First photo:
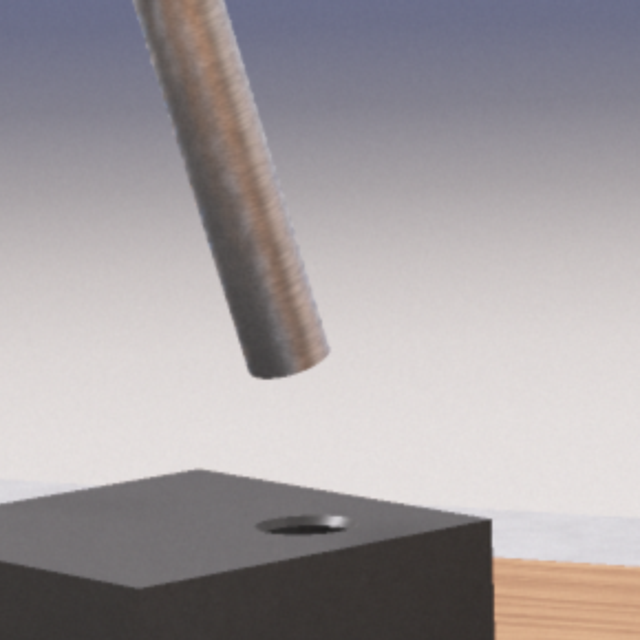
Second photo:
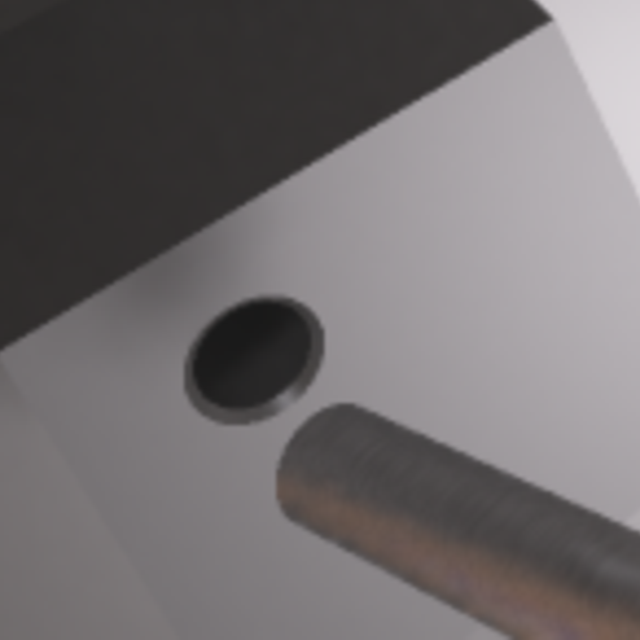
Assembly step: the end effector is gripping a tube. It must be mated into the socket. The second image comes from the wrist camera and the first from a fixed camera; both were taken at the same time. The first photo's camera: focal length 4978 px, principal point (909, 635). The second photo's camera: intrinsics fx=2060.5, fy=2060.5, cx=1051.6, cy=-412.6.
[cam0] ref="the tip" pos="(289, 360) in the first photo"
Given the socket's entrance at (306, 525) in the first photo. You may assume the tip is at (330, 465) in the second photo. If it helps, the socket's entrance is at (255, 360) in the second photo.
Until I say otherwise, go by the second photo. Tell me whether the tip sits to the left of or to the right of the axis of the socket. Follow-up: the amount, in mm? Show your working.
Tip at (330, 465), socket at (255, 360)
Gap along the axis ≈ 12.6 mm
Pushed straight in, it lands at (272, 353)
Its miss has a component of 17.8 px to the right
Scale that way ≈ 19.43 px/mm
Offset = 17.8 / 19.43 = 0.9 mm
Answer: right, 0.9 mm
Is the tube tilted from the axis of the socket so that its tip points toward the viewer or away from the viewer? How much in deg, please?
away, 2°
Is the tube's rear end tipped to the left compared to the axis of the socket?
no
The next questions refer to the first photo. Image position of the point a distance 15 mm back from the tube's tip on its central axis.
(232, 177)
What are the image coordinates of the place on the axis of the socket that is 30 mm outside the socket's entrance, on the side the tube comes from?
(291, 127)
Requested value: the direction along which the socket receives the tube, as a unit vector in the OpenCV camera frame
[0.01, 0.98, 0.21]
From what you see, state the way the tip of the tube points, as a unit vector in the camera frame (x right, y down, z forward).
[0.22, 0.87, 0.44]
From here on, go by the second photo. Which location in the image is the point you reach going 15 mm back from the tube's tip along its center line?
(500, 549)
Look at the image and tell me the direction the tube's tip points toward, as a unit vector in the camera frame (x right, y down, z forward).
[-0.77, 0.00, 0.63]
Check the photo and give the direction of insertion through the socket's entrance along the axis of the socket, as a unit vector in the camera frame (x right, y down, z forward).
[-0.55, -0.16, 0.82]
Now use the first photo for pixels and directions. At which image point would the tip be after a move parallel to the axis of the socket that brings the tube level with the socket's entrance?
(295, 526)
